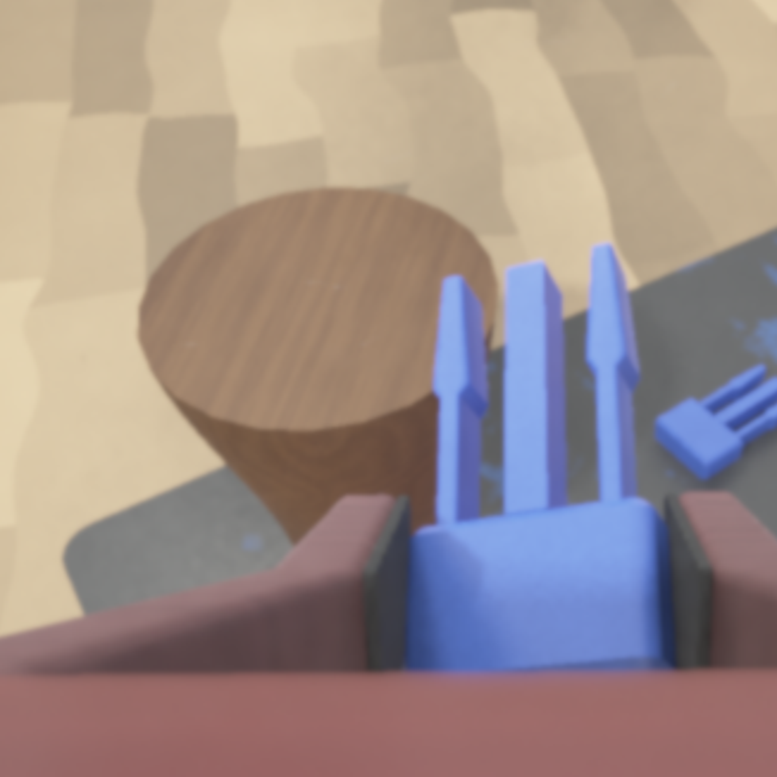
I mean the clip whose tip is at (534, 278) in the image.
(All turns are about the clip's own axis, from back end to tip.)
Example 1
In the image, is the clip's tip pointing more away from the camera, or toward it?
away

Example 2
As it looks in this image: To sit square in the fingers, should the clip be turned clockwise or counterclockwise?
clockwise

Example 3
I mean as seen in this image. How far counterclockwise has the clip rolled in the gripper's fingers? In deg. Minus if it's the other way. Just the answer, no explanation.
19
